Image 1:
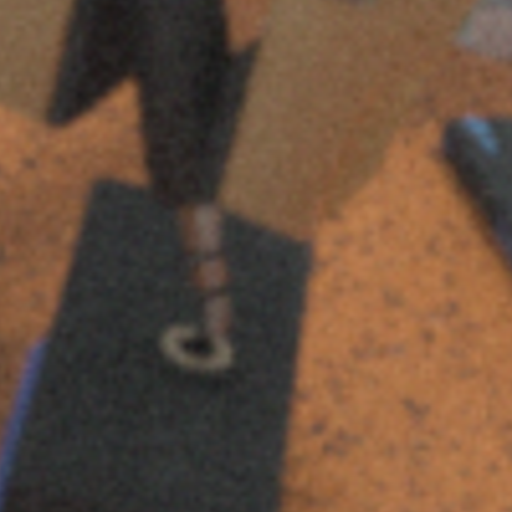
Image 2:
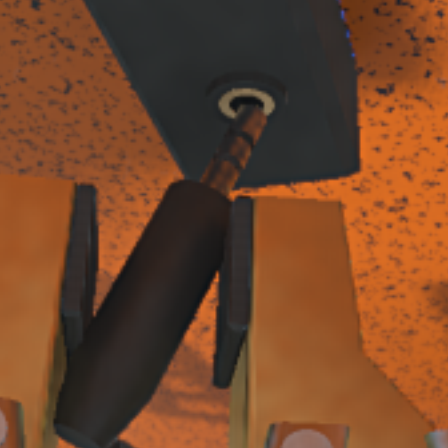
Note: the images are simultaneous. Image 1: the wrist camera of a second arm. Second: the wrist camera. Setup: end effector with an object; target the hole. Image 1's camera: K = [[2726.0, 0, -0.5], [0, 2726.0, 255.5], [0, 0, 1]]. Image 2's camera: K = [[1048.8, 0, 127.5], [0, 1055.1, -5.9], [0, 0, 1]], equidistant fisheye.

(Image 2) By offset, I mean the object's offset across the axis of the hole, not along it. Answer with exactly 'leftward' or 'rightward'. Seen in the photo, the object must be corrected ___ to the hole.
leftward
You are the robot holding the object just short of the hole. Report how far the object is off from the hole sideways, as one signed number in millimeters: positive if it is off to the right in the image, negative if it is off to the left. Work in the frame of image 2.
+1.0 mm
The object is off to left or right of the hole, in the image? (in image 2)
Right
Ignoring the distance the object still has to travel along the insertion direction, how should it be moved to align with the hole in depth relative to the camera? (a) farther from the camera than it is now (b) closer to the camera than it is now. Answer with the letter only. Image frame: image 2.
a
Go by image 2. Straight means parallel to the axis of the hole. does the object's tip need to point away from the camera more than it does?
no
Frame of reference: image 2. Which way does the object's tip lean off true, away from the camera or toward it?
Away
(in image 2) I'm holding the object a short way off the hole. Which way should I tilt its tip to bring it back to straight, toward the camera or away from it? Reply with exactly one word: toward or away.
toward
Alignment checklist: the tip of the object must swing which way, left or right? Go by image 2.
left
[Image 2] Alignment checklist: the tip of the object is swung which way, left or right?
right
